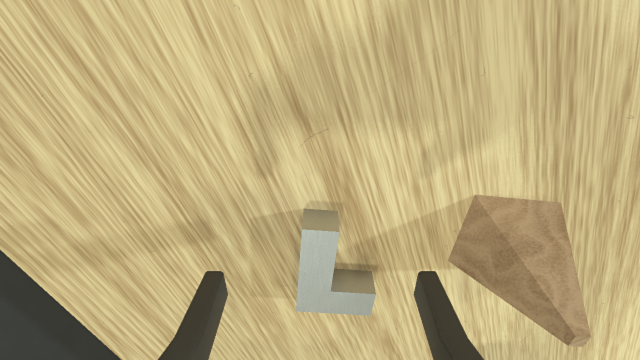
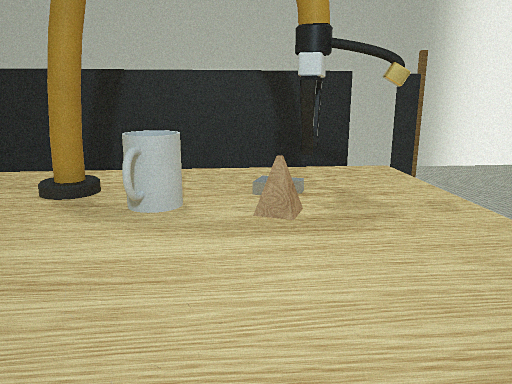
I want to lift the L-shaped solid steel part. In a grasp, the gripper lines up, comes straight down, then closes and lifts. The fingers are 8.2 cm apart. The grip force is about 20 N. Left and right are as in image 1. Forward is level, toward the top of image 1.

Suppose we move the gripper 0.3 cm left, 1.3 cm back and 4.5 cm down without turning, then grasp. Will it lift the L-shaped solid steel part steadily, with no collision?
No.

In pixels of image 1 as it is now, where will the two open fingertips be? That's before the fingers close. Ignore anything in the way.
[244, 238] and [388, 238]

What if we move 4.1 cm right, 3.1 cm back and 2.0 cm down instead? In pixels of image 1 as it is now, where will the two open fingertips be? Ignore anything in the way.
[320, 295] and [475, 295]

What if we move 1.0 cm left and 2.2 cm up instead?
[185, 328] and [403, 329]

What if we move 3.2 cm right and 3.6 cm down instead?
[304, 231] and [460, 231]

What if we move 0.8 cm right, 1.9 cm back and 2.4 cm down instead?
[258, 273] and [414, 273]

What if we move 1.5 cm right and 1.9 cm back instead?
[263, 312] and [441, 312]

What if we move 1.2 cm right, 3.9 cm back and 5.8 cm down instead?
[274, 256] and [402, 256]

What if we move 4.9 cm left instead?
[113, 284] and [302, 284]
